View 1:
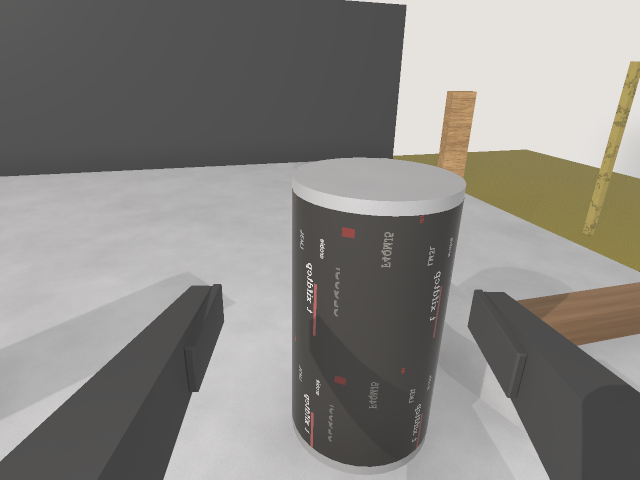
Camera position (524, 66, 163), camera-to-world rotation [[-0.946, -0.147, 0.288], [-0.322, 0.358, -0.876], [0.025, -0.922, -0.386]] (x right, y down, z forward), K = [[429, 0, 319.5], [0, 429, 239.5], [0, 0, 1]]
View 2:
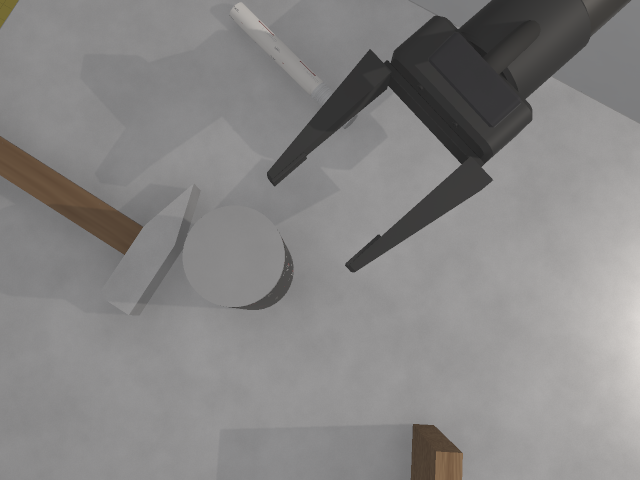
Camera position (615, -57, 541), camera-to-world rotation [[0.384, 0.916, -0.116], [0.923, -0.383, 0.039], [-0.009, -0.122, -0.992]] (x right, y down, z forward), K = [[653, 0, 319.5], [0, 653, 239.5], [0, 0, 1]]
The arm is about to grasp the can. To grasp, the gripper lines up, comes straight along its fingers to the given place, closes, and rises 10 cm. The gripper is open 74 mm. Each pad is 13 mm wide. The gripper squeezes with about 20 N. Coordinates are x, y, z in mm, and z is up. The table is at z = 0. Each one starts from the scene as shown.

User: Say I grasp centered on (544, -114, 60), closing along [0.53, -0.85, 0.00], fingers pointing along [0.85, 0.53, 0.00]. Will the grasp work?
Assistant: No

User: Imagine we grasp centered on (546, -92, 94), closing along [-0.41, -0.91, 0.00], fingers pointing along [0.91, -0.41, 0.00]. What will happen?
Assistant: It's held firmly, and lifts cleanly.
